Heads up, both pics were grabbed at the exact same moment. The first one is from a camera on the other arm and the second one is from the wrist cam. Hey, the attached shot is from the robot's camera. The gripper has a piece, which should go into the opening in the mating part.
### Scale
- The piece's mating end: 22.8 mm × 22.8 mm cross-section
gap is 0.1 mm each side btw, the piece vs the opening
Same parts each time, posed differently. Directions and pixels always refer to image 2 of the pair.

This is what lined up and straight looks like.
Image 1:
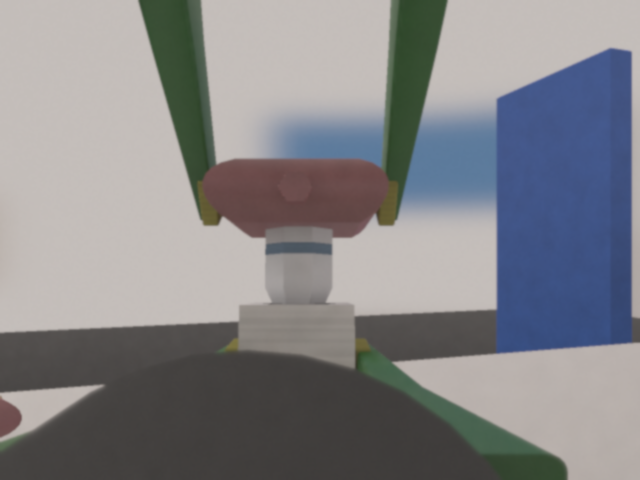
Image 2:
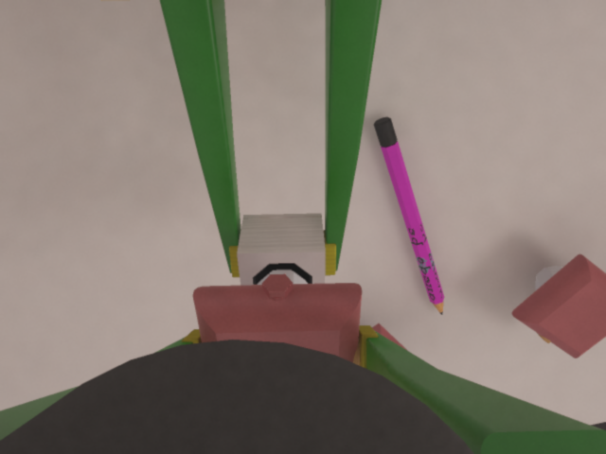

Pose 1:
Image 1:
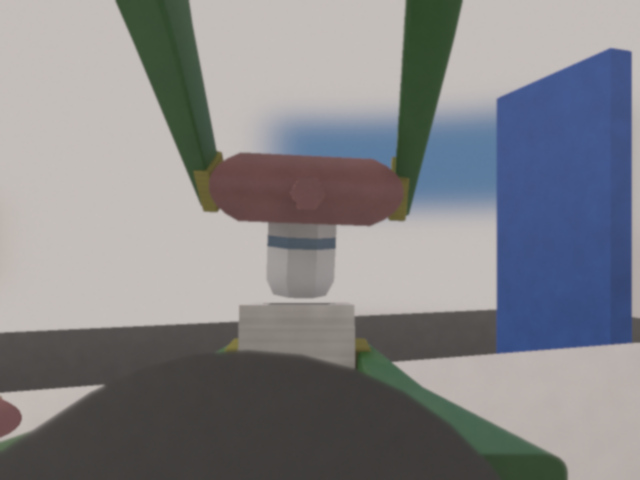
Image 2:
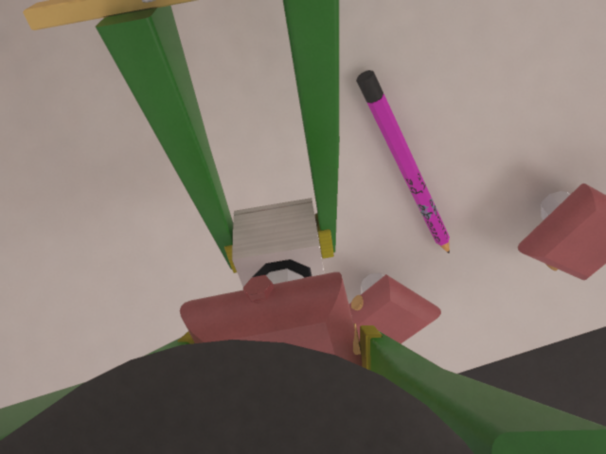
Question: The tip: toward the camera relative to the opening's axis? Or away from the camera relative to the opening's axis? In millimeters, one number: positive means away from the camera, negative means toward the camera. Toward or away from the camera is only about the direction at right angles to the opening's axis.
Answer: 0.0
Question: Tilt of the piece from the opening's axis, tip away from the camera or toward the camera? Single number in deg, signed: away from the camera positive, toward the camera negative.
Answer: +10.8
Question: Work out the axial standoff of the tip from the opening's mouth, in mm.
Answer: 3.7 mm

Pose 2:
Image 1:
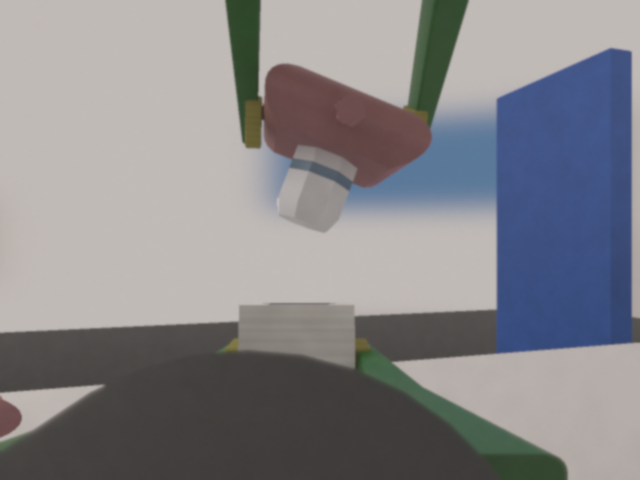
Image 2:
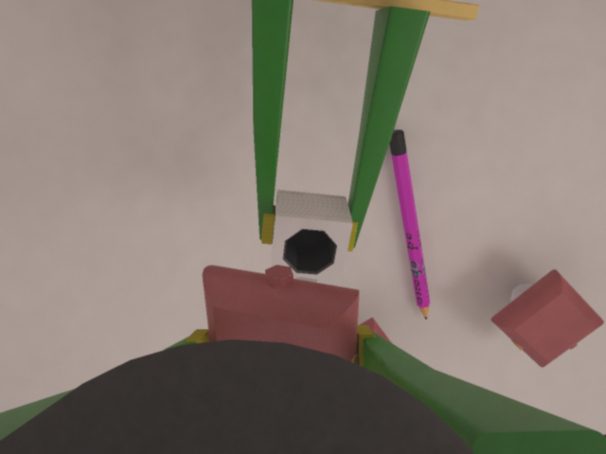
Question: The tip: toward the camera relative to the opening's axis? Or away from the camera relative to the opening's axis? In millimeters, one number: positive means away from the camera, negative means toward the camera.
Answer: +4.1
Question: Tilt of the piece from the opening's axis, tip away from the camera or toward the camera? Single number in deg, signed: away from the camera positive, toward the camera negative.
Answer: +5.1
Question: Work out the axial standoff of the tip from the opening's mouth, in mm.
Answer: 28.5 mm

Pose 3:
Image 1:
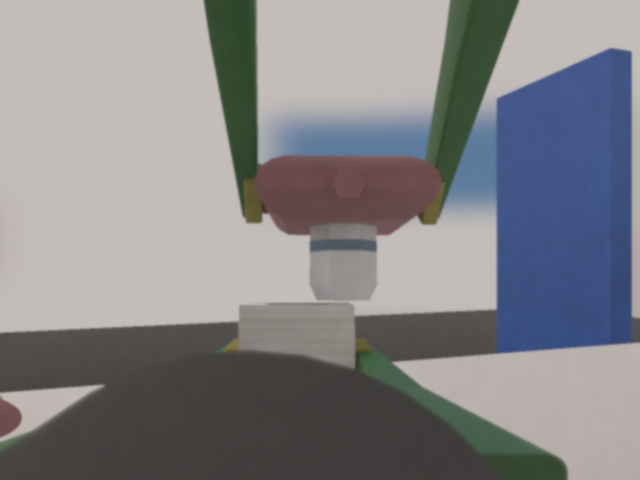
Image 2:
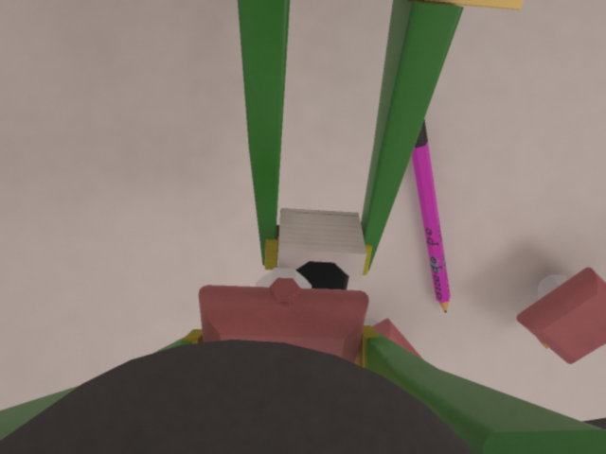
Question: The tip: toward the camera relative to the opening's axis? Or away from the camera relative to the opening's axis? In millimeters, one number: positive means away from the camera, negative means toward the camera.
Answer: -1.4
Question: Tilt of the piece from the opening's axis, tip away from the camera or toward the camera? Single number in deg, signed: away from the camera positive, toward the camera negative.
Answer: 0.0
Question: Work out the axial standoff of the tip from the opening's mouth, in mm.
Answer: 1.2 mm

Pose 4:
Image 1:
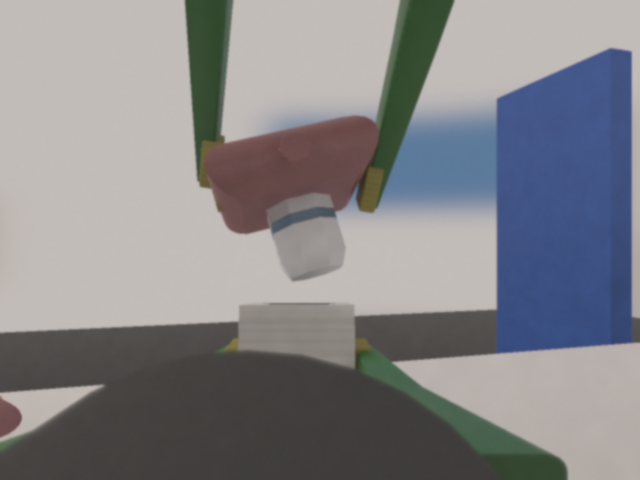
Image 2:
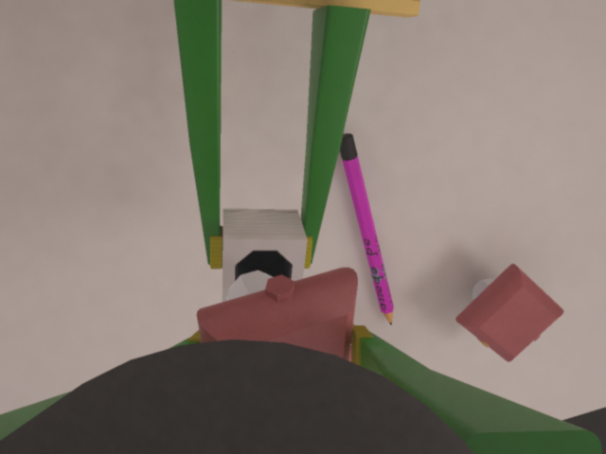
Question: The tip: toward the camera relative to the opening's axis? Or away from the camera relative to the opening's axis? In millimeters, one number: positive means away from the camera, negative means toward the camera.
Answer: -0.8
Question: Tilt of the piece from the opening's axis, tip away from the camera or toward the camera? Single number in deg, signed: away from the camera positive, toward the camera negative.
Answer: -7.8
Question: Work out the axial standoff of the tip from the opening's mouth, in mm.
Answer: 10.5 mm
